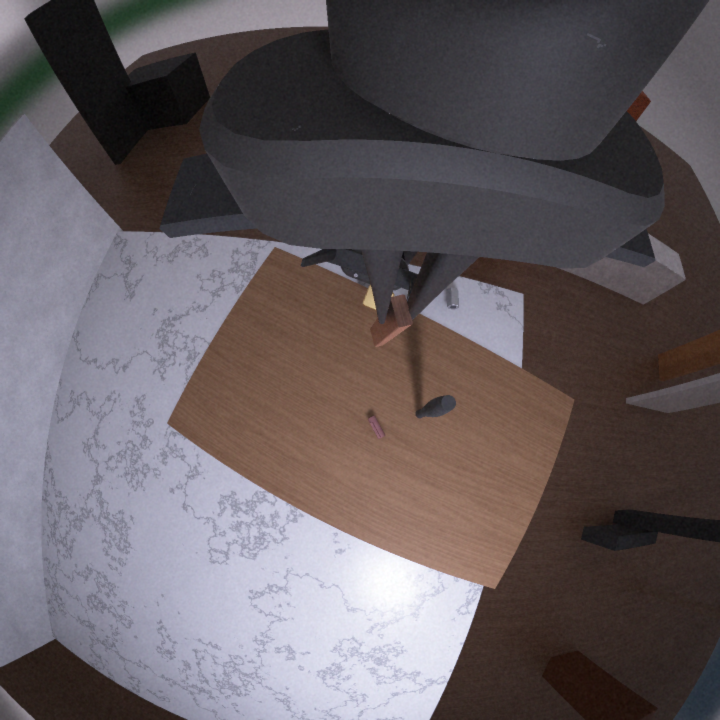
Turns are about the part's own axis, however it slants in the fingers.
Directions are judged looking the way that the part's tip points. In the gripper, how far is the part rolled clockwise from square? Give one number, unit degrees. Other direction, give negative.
-16

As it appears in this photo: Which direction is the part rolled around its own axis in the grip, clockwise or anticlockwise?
anticlockwise

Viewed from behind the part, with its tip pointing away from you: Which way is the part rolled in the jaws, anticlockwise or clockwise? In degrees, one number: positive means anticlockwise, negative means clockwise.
16

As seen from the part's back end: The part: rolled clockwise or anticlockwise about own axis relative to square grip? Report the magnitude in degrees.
anticlockwise, 16°
